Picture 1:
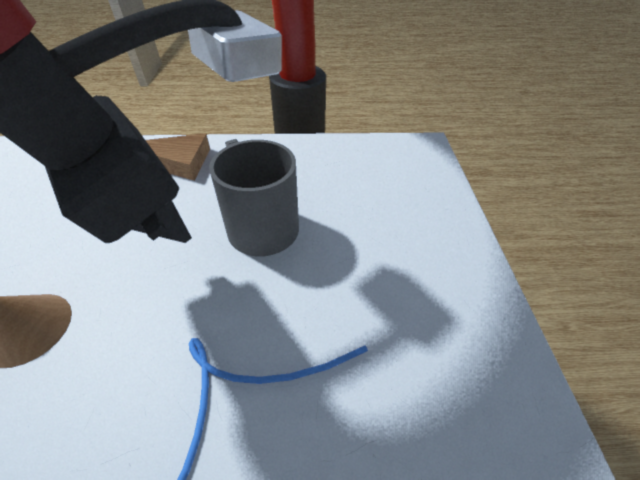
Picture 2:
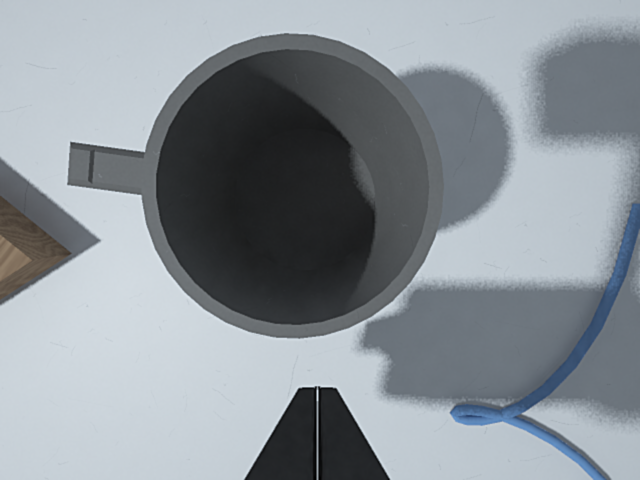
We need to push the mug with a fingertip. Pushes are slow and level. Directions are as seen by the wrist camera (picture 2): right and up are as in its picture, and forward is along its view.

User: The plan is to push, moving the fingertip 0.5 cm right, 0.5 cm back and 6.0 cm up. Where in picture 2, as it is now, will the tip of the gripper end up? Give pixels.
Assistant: (330, 232)

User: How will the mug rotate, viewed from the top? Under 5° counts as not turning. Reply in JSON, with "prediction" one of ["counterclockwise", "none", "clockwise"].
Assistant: {"prediction": "counterclockwise"}

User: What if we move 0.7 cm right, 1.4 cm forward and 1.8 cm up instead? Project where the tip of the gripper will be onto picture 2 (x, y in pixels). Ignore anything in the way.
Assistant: (334, 333)

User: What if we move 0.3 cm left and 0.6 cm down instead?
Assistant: (309, 409)

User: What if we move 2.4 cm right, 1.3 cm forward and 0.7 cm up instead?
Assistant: (375, 360)

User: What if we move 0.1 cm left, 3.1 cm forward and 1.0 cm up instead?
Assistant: (316, 340)
